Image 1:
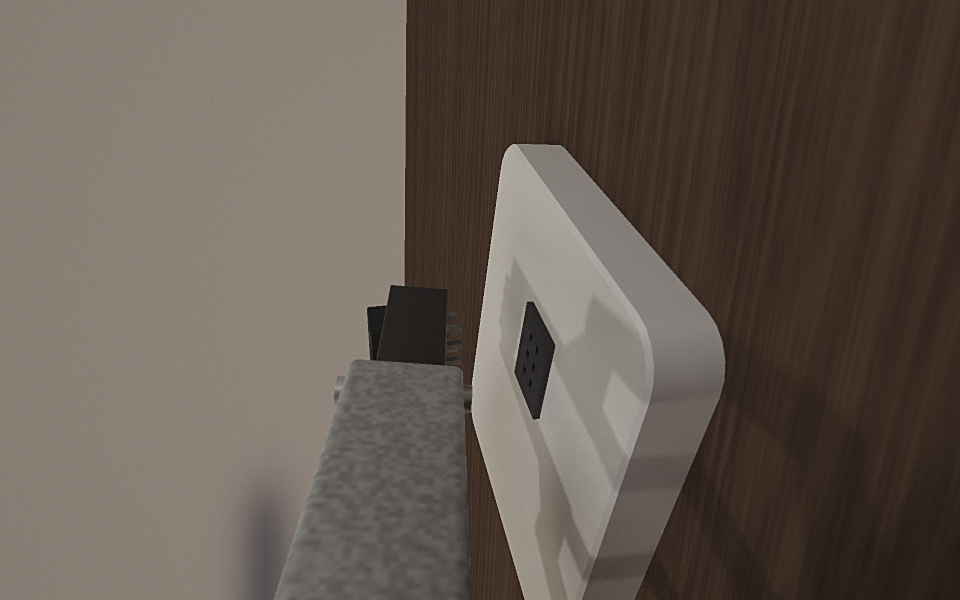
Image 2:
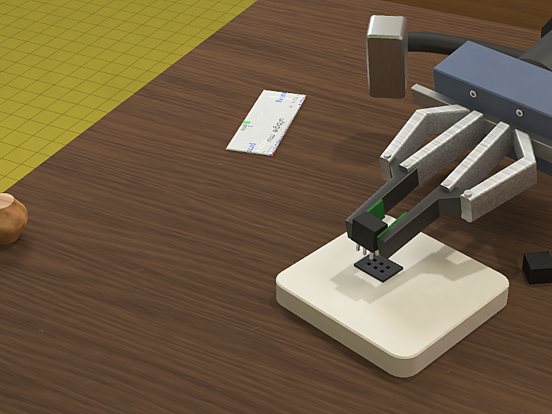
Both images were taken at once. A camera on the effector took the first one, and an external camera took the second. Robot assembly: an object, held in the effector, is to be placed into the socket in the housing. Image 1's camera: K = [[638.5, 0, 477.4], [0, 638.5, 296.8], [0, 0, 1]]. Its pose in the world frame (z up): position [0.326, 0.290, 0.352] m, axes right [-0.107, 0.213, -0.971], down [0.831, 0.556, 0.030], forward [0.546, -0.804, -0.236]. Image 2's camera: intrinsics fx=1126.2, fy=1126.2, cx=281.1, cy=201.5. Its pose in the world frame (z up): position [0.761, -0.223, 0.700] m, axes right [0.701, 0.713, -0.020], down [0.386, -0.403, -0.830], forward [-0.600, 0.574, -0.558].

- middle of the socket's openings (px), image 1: [529, 360]
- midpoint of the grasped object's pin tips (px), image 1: [459, 338]
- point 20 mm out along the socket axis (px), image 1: [449, 364]
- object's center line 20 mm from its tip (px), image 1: [379, 346]
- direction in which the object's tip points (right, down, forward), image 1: [0.98, -0.08, 0.20]
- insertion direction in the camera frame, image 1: [0.97, -0.03, 0.24]
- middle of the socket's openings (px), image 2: [378, 265]
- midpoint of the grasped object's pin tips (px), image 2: [367, 252]
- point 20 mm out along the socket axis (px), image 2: [379, 237]
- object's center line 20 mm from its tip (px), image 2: [370, 224]
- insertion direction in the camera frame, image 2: [0.02, 0.83, 0.56]
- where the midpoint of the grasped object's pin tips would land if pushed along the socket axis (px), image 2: [366, 274]
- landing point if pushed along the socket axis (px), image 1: [517, 335]
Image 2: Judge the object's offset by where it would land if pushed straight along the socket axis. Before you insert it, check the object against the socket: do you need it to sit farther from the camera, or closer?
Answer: Farther
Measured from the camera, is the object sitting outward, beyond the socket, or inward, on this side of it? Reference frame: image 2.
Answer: Inward
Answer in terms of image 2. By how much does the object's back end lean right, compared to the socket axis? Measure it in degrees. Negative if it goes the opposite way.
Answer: 3
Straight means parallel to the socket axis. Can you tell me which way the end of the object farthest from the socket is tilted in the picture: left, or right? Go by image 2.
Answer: Right
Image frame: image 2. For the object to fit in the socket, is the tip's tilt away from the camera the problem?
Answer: Yes
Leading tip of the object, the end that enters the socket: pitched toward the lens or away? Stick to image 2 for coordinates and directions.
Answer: Away
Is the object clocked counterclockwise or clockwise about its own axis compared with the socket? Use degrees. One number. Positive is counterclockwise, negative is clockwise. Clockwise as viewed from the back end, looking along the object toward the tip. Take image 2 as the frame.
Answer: 0
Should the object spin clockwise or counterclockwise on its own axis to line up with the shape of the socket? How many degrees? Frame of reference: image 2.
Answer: 0°
